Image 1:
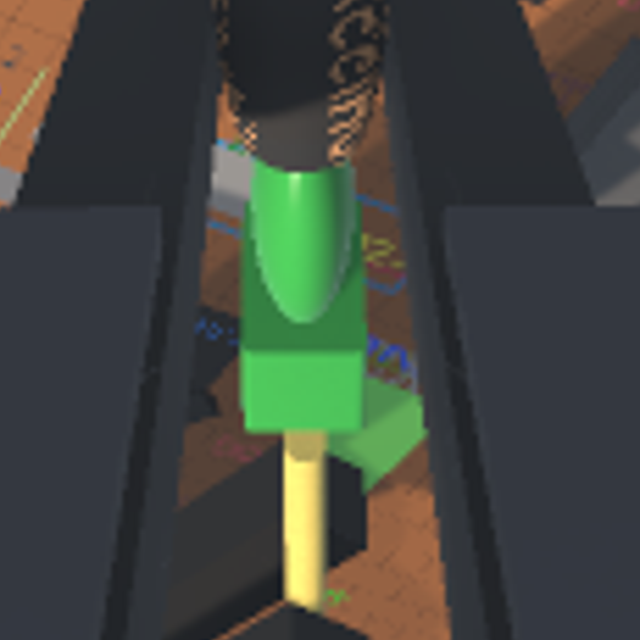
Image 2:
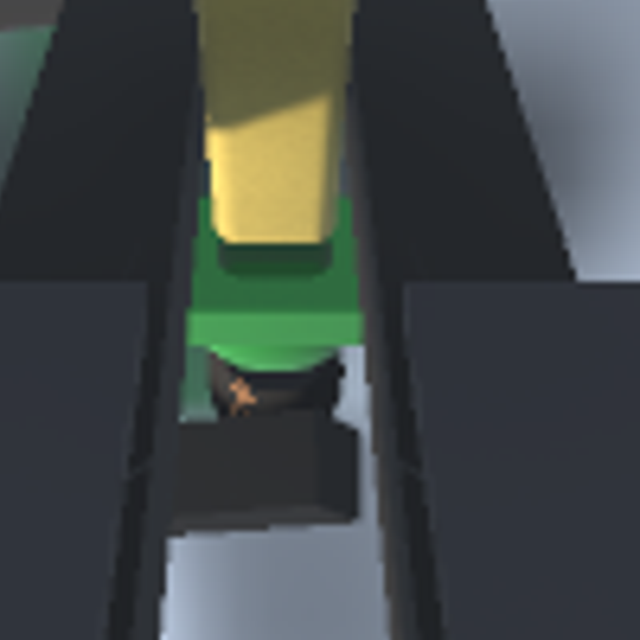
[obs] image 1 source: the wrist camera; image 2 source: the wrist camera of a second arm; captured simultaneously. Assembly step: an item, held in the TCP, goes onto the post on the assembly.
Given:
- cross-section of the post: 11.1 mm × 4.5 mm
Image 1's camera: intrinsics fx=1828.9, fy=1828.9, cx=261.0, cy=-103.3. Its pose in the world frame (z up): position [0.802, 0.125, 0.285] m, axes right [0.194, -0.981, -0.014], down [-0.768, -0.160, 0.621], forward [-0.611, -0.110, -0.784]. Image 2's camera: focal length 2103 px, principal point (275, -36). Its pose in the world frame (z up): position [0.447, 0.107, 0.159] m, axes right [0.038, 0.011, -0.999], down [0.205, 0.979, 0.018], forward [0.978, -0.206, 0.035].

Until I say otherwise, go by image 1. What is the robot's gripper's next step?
It's lined up and straight, so guide it straight on.
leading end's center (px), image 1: (303, 354)
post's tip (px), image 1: (304, 416)
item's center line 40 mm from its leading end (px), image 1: (301, 83)
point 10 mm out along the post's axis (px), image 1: (303, 360)
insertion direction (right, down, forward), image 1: [0.02, 0.76, 0.65]
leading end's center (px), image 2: (275, 253)
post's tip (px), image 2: (275, 219)
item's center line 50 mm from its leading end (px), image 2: (275, 372)
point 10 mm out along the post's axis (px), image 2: (275, 250)
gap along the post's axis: 11.0 mm
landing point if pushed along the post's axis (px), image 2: (275, 219)
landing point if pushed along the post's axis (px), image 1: (304, 416)
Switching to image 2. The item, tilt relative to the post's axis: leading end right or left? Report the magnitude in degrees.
0°
